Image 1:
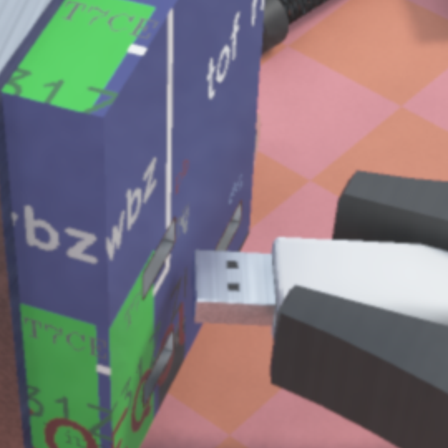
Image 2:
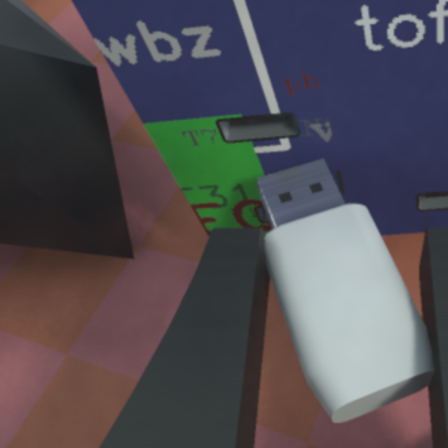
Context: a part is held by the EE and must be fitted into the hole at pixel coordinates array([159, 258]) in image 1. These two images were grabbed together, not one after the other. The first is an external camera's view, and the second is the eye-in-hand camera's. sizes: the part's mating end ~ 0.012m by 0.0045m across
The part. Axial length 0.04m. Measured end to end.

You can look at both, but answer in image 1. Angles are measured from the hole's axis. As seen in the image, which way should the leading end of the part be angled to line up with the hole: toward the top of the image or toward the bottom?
top
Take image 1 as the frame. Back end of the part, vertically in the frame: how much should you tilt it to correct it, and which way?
13°, down
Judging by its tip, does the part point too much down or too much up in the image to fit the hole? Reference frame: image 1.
down
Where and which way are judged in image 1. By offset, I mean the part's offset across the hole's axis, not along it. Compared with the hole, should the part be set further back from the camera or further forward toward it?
Further forward
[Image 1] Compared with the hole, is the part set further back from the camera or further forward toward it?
Further back
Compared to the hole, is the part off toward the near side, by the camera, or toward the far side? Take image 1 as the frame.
Toward the far side, 8.7 mm.
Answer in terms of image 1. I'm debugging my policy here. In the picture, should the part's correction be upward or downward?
Upward
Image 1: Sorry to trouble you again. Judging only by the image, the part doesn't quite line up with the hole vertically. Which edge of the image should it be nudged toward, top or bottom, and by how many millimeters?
Top, 2.5 mm
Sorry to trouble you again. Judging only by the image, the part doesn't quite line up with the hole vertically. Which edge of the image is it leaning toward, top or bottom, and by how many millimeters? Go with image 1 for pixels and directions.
Bottom, 2.5 mm
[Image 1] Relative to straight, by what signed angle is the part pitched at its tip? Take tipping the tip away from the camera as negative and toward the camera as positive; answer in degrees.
+18°
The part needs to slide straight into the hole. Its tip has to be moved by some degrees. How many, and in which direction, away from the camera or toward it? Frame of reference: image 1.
18 degrees, away from the camera.
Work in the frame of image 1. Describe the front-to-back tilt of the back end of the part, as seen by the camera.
Leaning away from the camera
